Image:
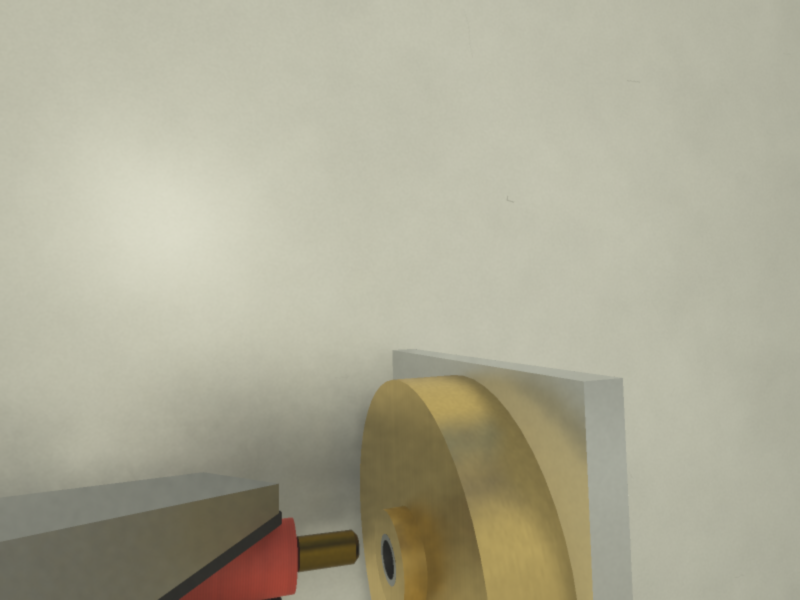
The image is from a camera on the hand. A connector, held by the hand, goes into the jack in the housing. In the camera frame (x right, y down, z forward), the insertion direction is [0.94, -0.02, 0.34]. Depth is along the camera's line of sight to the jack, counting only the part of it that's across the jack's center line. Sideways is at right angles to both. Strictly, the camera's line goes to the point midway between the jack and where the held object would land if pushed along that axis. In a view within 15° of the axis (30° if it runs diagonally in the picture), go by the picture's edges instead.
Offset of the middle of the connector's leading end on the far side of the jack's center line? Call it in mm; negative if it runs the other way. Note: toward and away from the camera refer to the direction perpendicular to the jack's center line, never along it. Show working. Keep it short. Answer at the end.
Tip at (356, 546), jack at (388, 559)
Gap along the axis ≈ 5.1 mm
Pushed straight in, it lands at (384, 540)
Its miss has a component of 1.0 px farther from the camera
Scale that way ≈ 1.55 px/mm
Offset = 1.0 / 1.55 = 0.6 mm
So: 0.6
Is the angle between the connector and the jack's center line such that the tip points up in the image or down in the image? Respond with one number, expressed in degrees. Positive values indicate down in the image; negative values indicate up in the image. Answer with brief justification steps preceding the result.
Tip at (356, 546)
20 mm back along its center line: (236, 562)
If it were straight, that would be at (236, 568)
The difference has a component of 6.5 px up in the image
At about 6.92 px/mm, that's 6.5 / 6.92 = 0.9 mm
Its back end leans asin(0.9 / 20) = 3° that way, so its tip points down in the image
So: 3
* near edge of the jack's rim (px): (393, 558)
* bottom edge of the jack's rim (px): (391, 579)
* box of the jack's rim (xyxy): [382, 539, 394, 579]
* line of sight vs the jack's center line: 74 degrees
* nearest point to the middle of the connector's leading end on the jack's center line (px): (360, 565)
